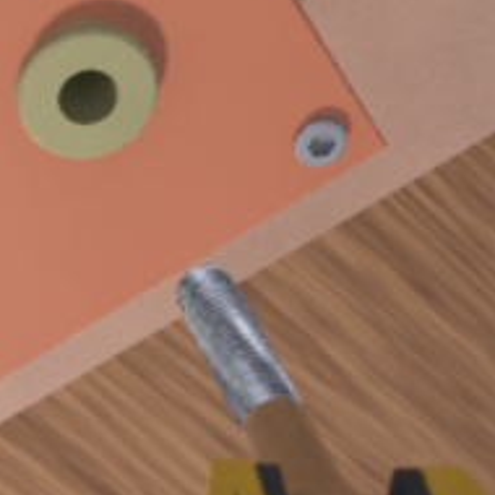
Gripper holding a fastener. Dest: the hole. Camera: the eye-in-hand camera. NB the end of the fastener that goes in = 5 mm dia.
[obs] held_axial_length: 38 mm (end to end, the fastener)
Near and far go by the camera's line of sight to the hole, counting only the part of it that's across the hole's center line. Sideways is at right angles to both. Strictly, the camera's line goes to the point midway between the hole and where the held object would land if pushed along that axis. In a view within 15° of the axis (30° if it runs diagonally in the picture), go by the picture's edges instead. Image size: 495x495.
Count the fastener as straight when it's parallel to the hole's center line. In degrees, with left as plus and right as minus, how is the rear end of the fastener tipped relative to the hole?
-4.1°
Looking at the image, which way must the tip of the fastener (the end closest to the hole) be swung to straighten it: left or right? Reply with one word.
right
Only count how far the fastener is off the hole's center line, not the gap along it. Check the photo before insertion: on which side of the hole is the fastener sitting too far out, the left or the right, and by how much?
The right, 4.3 mm
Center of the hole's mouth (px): (88, 97)
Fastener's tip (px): (203, 288)
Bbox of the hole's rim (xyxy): [57, 69, 118, 124]
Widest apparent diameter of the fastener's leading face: 60 px
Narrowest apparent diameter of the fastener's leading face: 47 px
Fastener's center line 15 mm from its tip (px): (254, 385)
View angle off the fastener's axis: 34.0°
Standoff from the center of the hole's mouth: 41.3 mm
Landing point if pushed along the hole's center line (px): (128, 83)
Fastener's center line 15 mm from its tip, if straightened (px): (240, 388)
